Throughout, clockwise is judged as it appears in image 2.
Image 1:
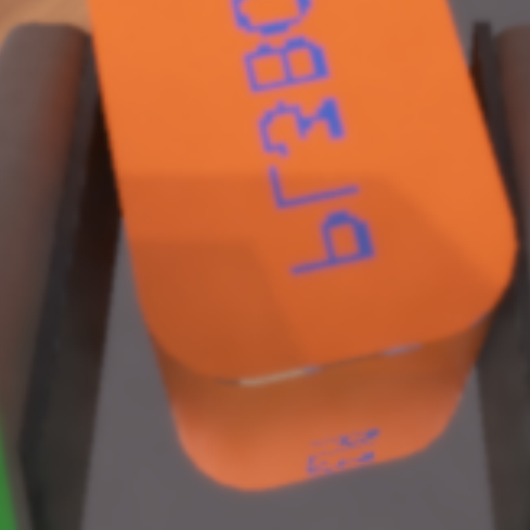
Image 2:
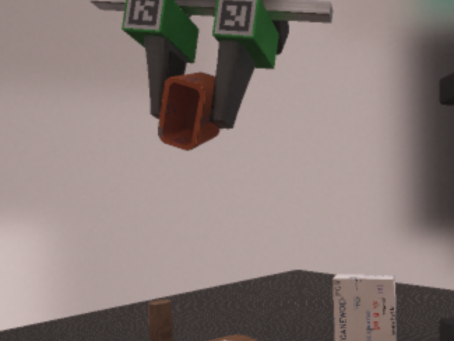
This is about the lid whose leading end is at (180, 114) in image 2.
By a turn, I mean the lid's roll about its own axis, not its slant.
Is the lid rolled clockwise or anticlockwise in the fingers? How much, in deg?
clockwise, 13 degrees
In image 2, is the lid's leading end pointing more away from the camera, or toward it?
toward
